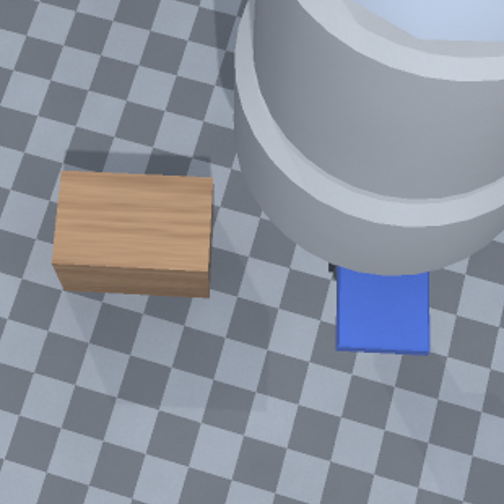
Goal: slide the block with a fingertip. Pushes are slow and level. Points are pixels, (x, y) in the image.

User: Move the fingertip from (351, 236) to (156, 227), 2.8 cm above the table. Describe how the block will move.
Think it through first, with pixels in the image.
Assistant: In the image, it goes mostly left.
The center of mass is at (136, 235). Projected to the push's height, it's at (135, 227).
The push's line passes through the center of mass.
Pushing left, through the center of mass, slides it with almost no turn.
Answer: It slides along with almost no turn.
